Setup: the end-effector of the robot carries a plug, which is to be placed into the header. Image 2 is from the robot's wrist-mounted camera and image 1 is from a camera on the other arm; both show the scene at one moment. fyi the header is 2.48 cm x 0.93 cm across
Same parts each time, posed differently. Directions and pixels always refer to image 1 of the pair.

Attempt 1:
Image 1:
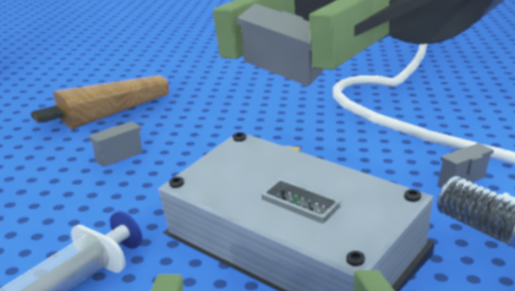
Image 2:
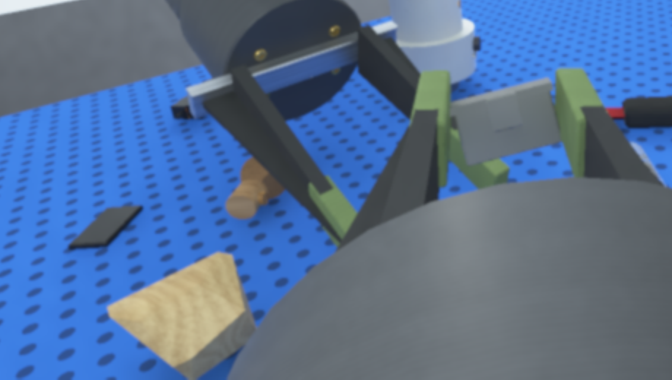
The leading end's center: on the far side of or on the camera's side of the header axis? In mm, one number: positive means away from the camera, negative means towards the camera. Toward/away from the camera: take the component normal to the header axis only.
1
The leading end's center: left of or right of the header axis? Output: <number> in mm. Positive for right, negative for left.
-3
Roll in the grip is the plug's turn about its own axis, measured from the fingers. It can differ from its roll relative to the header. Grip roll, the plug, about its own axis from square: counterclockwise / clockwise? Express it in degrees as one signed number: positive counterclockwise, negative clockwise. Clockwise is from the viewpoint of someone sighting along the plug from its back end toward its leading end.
-1
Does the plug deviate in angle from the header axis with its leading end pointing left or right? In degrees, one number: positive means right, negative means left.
-3
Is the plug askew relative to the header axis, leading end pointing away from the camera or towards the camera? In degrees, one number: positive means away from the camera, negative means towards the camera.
11
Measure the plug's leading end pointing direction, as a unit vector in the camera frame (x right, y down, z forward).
[0.05, 0.61, 0.79]

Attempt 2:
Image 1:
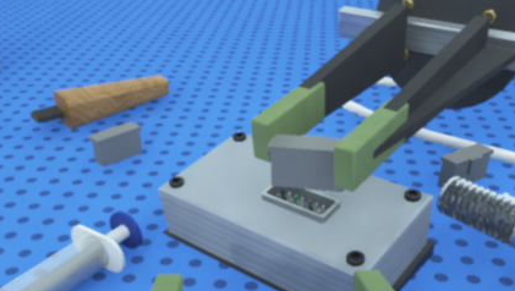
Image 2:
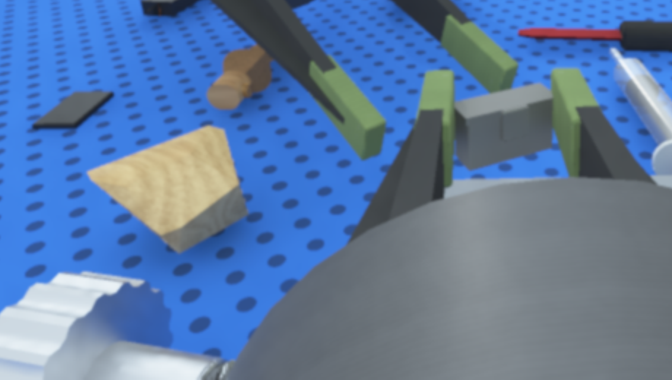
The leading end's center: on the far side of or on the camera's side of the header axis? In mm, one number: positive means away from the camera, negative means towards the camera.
-9
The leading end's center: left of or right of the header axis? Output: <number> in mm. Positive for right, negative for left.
3
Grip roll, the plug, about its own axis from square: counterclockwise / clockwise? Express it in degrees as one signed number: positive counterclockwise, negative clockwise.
25
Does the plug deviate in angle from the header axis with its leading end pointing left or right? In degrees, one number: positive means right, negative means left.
-3
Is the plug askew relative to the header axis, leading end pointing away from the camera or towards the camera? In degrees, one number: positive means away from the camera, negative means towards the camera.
-5
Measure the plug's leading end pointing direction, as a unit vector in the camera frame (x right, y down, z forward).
[0.05, 0.80, 0.59]

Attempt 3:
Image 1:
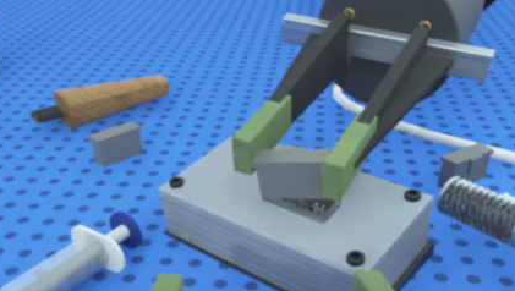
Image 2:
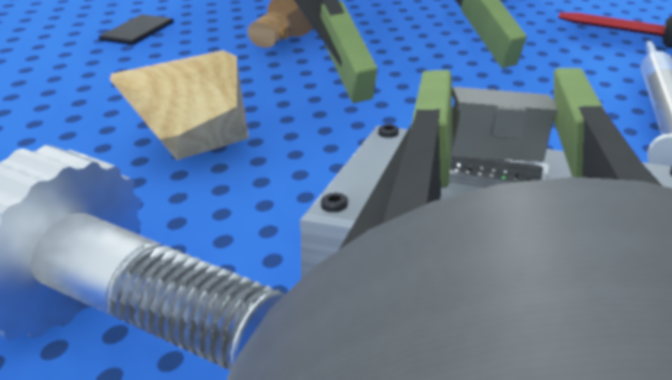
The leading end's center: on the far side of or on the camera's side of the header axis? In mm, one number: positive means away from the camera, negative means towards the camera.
-2
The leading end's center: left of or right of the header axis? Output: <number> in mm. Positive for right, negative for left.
-1
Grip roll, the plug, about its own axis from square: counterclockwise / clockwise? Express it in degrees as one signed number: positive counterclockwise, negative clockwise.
11
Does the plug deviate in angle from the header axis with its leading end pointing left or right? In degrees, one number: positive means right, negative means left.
5
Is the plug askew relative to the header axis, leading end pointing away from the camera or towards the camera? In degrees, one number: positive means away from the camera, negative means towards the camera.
-4
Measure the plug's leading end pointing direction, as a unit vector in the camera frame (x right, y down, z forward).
[0.18, 0.78, 0.59]

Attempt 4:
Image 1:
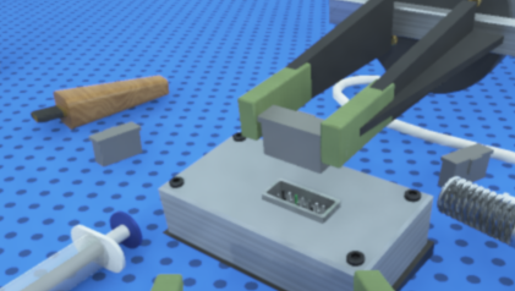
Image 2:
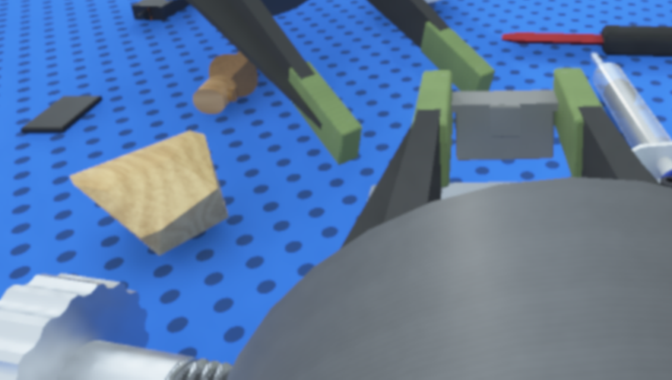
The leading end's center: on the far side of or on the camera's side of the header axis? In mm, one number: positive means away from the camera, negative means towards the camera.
0
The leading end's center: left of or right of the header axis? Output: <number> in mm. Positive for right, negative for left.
0
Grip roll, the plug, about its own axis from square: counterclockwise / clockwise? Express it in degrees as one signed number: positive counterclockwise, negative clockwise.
0
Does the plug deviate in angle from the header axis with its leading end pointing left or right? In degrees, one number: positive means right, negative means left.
0
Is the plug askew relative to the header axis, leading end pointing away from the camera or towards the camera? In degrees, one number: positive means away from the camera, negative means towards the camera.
0
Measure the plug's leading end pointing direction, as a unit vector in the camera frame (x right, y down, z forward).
[0.10, 0.75, 0.66]

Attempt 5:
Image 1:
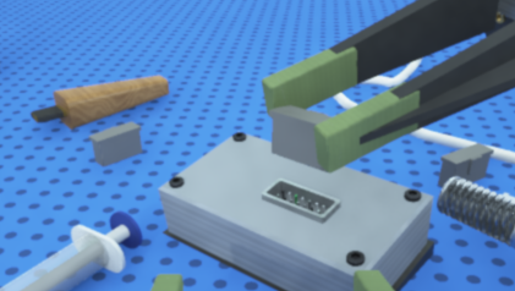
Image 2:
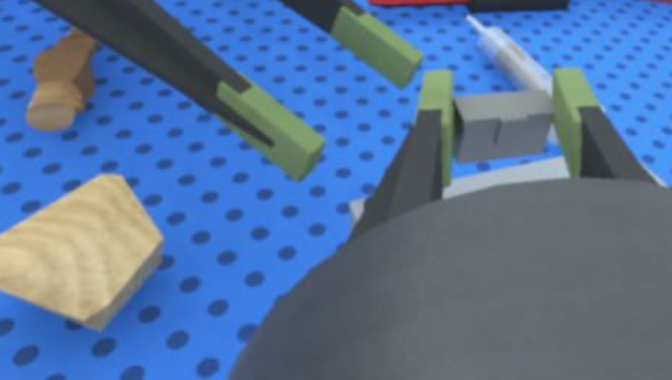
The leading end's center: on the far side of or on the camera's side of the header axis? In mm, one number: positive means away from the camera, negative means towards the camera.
-4
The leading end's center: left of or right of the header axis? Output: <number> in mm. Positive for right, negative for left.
2
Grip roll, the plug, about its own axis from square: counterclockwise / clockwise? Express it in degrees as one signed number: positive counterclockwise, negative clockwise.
19
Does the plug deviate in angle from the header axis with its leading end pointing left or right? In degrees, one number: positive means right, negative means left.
-5
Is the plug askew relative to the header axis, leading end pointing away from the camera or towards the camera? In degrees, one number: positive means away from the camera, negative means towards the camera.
-11
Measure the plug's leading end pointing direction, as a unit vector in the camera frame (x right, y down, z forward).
[-0.01, 0.86, 0.51]

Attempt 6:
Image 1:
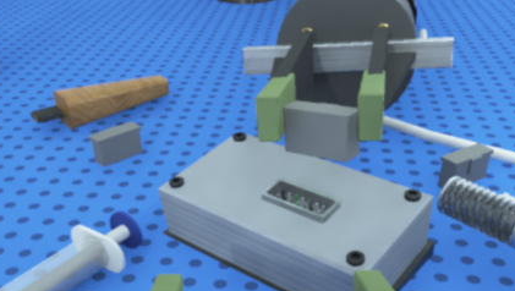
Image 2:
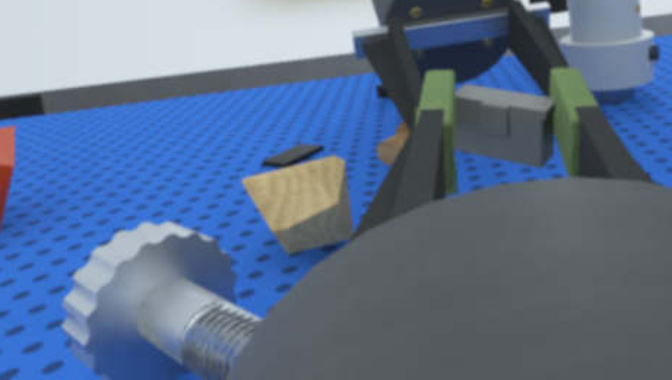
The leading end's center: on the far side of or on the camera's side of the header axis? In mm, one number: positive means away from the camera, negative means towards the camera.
-6
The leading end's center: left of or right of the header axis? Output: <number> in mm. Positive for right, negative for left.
8
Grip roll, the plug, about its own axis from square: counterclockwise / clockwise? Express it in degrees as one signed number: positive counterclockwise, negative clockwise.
-28
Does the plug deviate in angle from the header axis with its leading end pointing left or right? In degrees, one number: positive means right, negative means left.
0
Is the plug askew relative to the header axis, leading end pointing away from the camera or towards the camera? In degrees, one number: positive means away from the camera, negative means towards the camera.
-13
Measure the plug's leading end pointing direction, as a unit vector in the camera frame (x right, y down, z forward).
[0.08, 0.88, 0.46]
